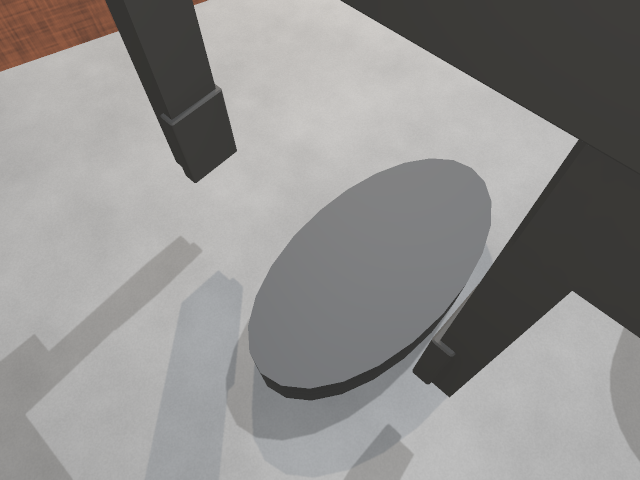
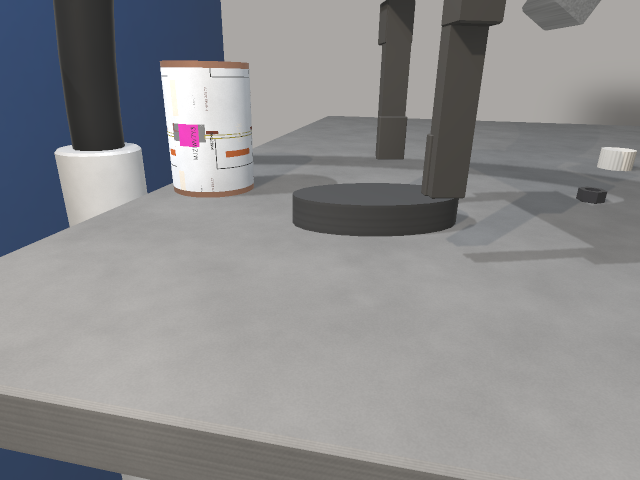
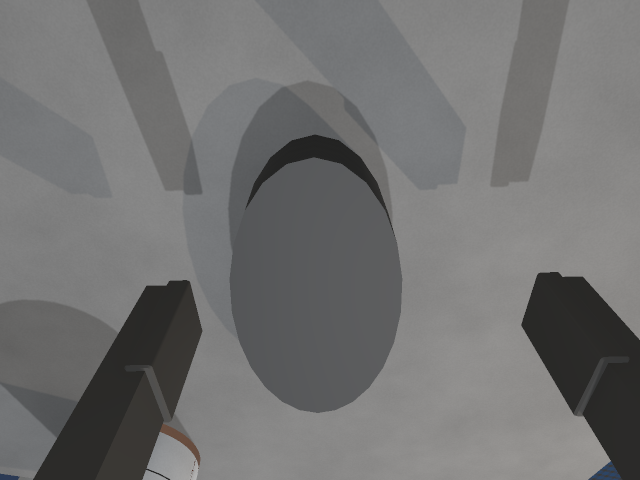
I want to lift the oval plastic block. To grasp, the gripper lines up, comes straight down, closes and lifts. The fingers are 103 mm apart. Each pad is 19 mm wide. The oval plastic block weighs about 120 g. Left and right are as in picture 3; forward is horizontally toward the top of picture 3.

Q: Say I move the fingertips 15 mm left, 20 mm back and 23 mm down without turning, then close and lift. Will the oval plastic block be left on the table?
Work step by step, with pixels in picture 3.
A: Open fingertips: (183, 306) and (449, 301)
Their height above the table: 16 mm
Way in: clear.
The fingers overlap it by 6 mm from their tips.
Width at the pads: 62 mm
Once gripped, the pads press on it head-on.
Weight: about 120 g
Center of mass: (316, 293), 0 mm horizontally from the middle of where it's gripped
The pads can hold that.
Answer: No.
